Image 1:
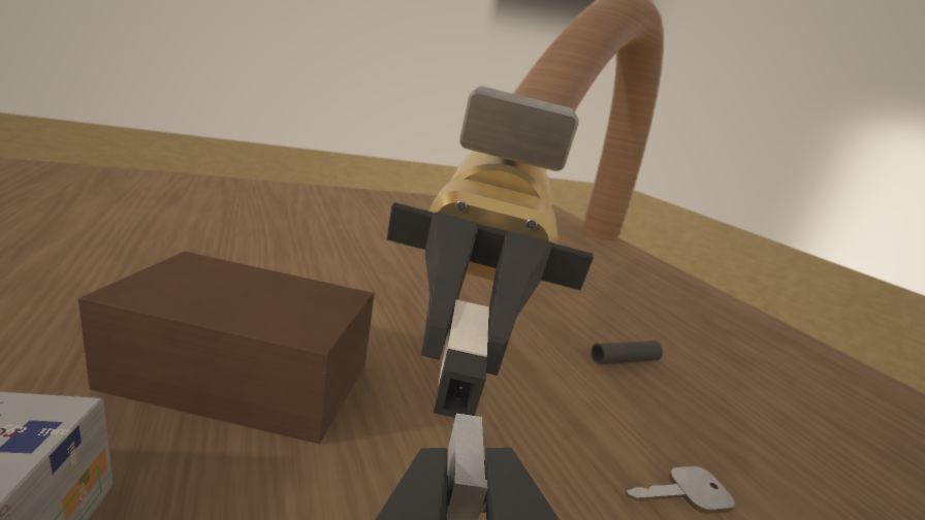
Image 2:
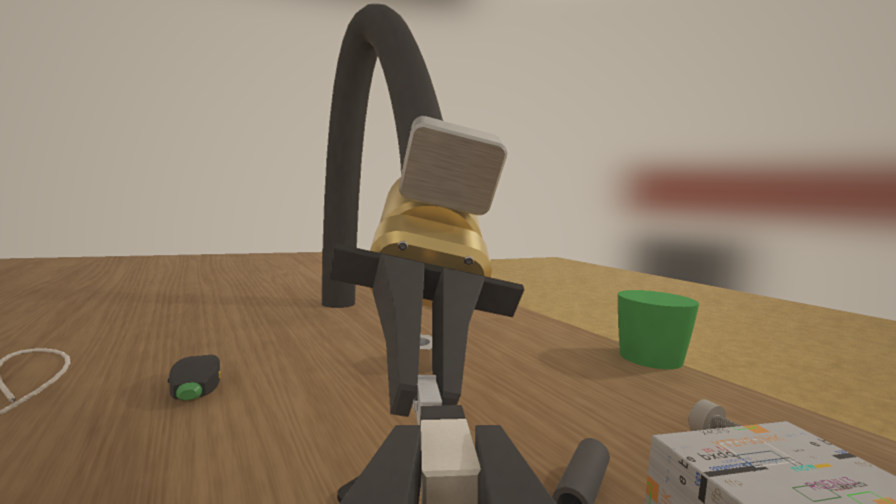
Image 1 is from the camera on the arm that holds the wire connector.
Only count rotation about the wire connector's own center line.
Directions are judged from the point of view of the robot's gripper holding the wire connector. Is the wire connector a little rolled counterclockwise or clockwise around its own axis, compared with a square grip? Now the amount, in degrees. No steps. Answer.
11° clockwise
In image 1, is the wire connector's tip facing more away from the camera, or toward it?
away
